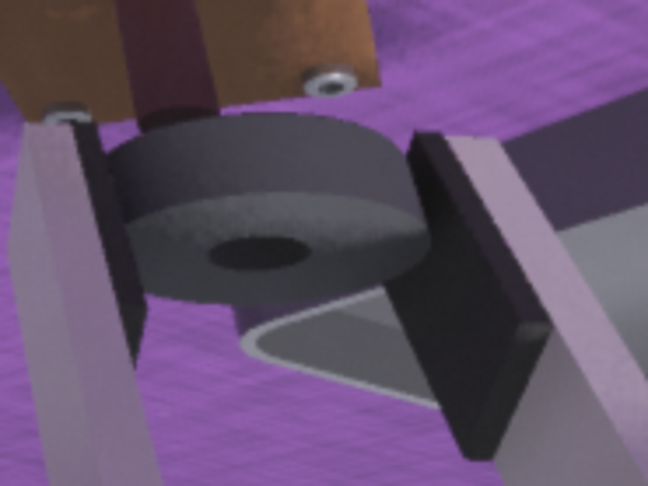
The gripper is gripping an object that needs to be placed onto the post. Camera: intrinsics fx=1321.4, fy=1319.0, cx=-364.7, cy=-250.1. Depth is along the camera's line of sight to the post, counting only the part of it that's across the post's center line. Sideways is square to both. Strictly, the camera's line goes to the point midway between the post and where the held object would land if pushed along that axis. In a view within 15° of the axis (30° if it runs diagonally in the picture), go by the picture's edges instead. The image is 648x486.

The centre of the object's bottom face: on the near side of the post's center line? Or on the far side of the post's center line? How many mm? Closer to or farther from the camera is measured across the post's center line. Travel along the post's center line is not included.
0 mm
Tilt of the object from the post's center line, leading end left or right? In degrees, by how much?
0°
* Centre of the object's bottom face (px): [240, 175]
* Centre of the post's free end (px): [179, 123]
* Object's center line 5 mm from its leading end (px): [253, 231]
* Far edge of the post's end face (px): [183, 140]
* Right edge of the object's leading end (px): [405, 161]
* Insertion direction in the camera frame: [0.07, -0.76, 0.65]
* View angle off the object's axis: 68°
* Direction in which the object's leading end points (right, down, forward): [0.07, -0.76, 0.65]
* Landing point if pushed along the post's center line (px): [226, 117]
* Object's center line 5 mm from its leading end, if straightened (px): [253, 231]
